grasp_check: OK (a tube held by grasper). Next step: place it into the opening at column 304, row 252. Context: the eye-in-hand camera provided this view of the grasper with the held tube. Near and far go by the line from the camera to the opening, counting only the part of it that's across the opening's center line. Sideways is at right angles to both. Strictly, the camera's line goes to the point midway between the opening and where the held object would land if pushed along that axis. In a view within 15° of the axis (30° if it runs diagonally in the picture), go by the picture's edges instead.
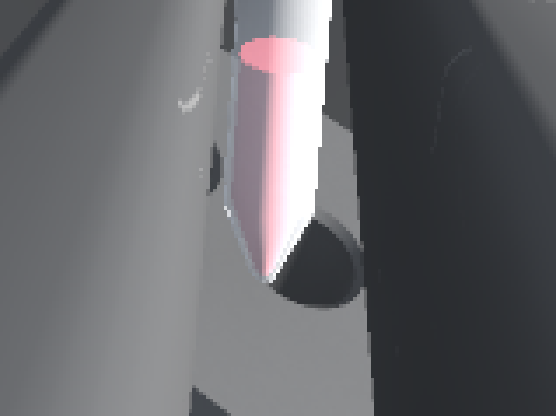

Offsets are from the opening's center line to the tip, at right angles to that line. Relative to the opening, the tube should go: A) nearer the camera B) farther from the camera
B
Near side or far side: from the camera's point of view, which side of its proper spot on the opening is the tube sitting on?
Near side
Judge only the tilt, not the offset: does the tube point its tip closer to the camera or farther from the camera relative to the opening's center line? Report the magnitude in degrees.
closer, 8.9°
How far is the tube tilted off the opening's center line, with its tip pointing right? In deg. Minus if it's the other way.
17.7
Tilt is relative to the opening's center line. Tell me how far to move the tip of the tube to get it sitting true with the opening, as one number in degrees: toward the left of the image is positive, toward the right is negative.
17.7°
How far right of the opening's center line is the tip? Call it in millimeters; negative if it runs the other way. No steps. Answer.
-2.8
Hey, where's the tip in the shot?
[263, 275]
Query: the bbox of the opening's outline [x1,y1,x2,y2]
[251, 206, 357, 300]
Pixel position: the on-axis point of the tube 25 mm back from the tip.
[279, 53]
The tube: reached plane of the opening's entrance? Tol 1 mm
yes
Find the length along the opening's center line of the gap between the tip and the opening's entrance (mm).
0.5 mm
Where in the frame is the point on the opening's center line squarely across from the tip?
[306, 248]
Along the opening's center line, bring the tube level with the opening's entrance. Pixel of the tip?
[261, 278]
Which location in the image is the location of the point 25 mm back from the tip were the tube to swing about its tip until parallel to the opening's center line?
[343, 101]
